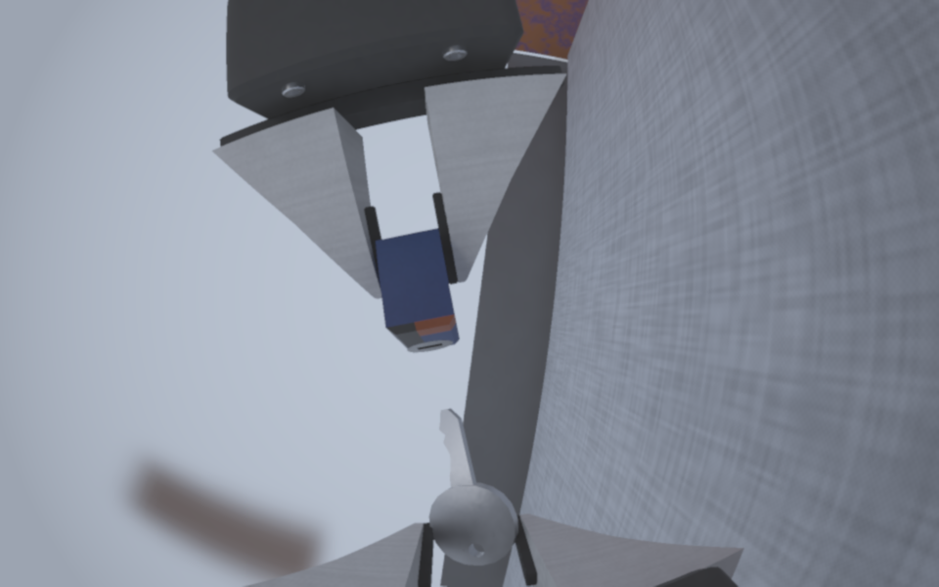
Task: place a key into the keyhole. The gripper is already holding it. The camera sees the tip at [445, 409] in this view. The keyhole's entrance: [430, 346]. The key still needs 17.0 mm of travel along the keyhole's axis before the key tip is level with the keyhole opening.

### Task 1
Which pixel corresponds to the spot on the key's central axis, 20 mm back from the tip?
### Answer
[463, 485]

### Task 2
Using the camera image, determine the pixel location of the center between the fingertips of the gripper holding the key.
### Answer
[472, 524]

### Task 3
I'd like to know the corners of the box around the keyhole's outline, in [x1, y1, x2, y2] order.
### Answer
[416, 343, 442, 349]

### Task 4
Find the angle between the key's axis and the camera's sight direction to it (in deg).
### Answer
87

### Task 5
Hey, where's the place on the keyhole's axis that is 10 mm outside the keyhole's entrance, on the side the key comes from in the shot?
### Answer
[436, 383]

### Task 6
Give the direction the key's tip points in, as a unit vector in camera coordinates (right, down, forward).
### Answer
[-0.22, -0.91, 0.35]

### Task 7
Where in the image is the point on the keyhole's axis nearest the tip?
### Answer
[441, 410]

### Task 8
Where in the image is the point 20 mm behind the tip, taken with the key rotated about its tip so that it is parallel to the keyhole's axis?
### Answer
[461, 485]

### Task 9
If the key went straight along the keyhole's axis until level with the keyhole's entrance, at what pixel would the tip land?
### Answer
[433, 345]

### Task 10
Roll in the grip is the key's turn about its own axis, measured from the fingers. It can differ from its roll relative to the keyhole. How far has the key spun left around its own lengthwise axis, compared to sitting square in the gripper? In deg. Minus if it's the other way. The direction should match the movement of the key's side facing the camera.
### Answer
22

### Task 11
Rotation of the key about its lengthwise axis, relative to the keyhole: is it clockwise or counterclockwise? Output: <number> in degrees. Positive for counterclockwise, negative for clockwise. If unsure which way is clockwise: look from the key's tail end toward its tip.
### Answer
20

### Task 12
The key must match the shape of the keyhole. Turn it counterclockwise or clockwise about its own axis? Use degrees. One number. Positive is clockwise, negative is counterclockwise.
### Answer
20

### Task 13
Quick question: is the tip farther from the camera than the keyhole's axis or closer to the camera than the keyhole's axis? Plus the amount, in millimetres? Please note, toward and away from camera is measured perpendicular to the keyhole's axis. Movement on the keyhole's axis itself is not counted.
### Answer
0.8 mm closer

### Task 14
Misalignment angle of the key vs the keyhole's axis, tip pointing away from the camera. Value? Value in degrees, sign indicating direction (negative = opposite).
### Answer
2

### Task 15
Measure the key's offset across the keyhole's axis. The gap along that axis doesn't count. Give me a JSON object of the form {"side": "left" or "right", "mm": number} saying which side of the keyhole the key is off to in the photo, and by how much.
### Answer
{"side": "right", "mm": 1.0}

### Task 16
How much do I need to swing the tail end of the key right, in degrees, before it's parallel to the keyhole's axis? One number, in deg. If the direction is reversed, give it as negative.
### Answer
-1

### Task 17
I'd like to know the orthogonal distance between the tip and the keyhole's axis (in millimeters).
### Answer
1.3

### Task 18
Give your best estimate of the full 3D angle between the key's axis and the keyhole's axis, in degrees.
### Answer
2
